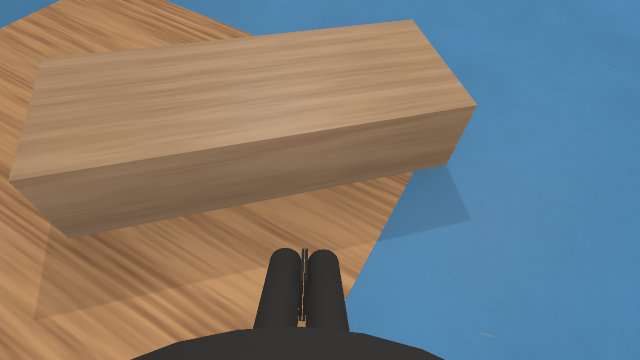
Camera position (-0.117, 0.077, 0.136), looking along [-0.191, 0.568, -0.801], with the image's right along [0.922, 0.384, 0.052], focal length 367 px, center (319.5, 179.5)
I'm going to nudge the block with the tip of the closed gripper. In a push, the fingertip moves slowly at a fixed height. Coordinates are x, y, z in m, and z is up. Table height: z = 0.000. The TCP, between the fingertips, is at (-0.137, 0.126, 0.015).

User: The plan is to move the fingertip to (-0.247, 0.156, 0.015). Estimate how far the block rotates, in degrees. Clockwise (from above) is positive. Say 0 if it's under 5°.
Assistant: 29
